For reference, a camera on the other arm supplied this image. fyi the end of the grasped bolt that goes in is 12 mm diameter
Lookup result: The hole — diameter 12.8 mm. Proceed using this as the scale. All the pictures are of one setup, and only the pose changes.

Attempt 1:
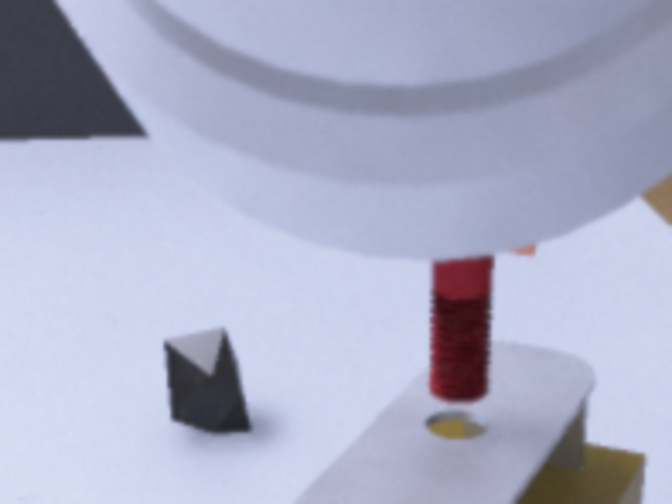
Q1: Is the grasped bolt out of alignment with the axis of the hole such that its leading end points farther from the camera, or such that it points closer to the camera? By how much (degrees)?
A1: 0°

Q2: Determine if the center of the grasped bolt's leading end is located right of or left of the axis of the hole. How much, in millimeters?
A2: 0 mm
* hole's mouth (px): (457, 424)
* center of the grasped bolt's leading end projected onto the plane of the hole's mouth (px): (457, 428)
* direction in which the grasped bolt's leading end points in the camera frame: [-0.02, 0.90, 0.43]

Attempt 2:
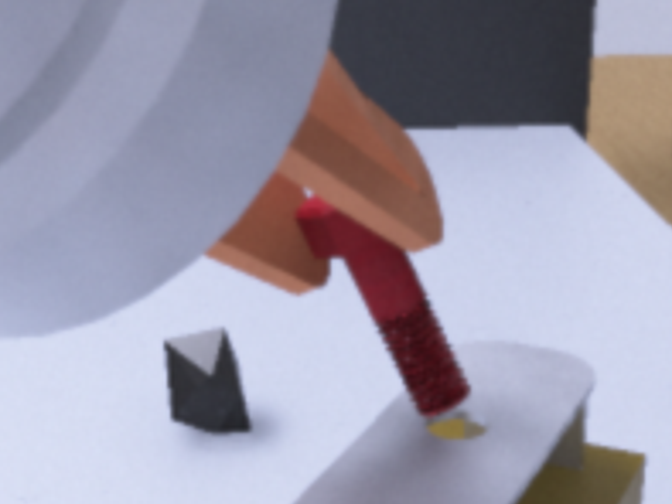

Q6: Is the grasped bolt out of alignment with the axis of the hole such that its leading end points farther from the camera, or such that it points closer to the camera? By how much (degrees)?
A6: closer, 3°

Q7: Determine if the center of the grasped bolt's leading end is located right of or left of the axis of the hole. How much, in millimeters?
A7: left, 3 mm
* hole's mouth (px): (457, 424)
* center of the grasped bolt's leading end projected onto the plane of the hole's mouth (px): (444, 422)
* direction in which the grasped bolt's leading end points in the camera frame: [0.40, 0.85, 0.35]

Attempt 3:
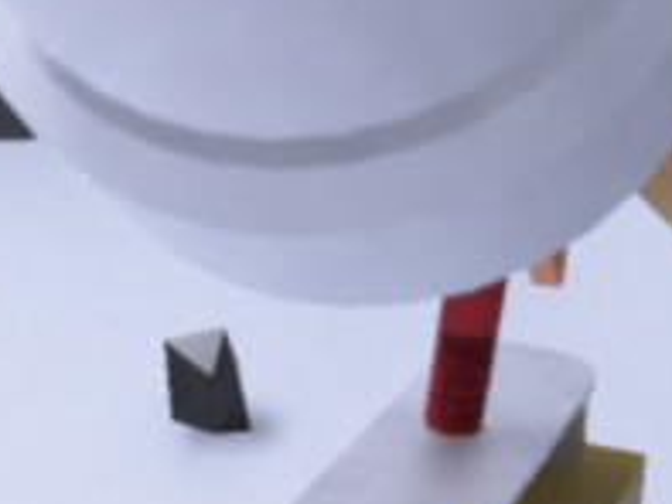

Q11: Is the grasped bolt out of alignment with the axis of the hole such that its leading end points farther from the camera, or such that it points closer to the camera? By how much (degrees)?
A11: farther, 2°

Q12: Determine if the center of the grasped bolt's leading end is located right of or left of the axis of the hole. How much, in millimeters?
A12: left, 1 mm
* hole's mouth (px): (457, 424)
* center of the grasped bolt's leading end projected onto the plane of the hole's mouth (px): (452, 434)
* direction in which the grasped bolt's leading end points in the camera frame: [-0.14, 0.88, 0.46]

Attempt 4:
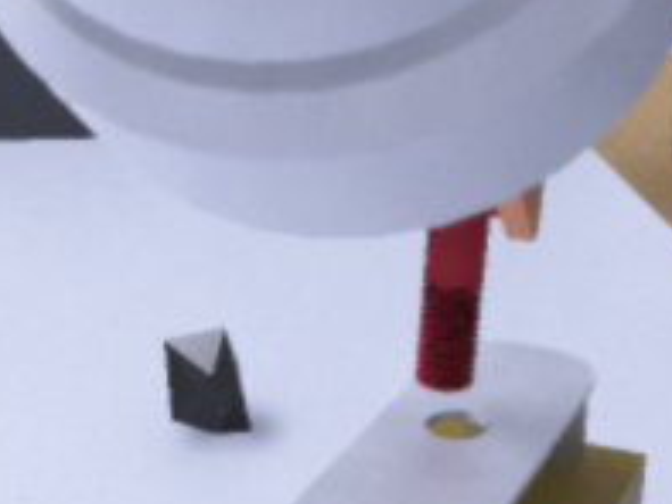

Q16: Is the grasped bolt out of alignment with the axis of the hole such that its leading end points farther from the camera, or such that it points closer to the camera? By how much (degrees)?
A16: 0°

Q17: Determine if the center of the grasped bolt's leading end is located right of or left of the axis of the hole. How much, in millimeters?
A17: left, 3 mm
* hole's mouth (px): (457, 424)
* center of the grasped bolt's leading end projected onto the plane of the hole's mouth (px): (443, 420)
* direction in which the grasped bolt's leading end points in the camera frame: [-0.08, 0.90, 0.43]

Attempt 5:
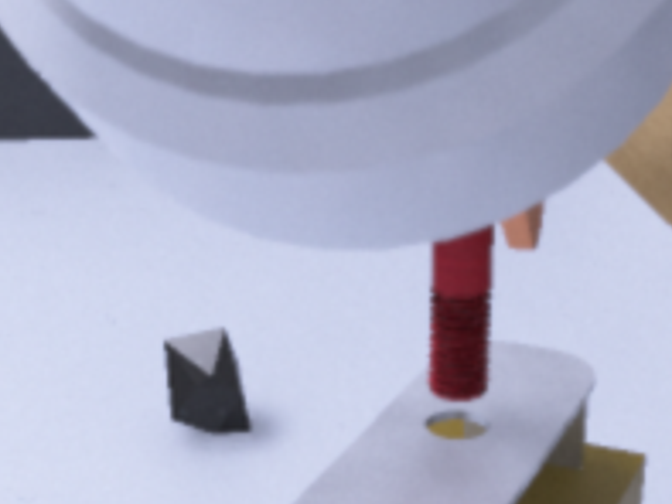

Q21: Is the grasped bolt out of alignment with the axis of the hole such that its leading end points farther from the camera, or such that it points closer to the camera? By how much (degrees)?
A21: 0°

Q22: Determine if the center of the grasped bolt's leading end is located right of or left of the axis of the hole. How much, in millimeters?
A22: 0 mm
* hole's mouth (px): (457, 424)
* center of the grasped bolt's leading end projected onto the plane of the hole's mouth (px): (457, 424)
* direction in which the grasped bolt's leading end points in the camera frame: [-0.02, 0.90, 0.43]

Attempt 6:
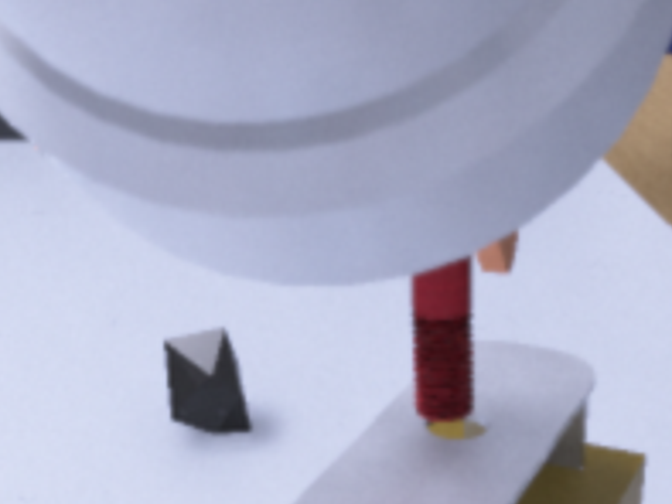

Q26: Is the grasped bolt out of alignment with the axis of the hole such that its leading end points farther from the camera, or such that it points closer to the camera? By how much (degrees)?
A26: closer, 1°

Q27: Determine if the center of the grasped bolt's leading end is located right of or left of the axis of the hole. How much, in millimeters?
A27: left, 3 mm
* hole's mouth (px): (457, 424)
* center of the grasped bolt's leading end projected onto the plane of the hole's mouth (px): (444, 423)
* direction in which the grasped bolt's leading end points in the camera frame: [0.02, 0.91, 0.42]

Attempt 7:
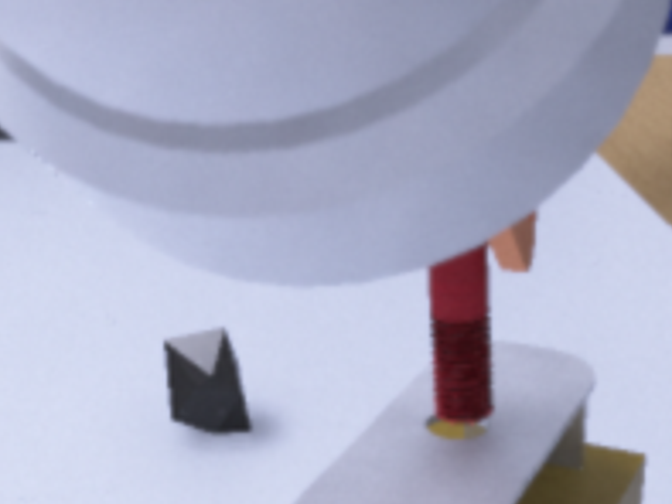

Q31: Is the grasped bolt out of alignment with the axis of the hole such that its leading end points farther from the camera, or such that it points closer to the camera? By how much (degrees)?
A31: closer, 1°

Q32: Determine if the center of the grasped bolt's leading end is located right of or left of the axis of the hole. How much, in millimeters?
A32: right, 1 mm
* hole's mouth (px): (457, 424)
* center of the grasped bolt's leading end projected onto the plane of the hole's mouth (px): (464, 421)
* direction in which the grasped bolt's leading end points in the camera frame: [0.04, 0.91, 0.42]

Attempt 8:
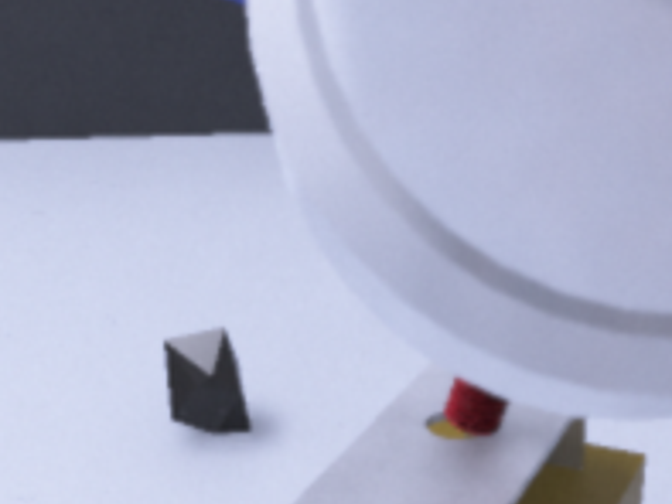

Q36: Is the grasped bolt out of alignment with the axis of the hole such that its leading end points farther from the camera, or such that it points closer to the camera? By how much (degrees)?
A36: farther, 6°

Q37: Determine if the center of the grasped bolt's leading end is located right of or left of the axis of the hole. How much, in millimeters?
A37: right, 3 mm
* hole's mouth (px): (457, 424)
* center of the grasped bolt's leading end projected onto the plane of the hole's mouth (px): (471, 427)
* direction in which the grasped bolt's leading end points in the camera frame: [-0.29, 0.81, 0.50]
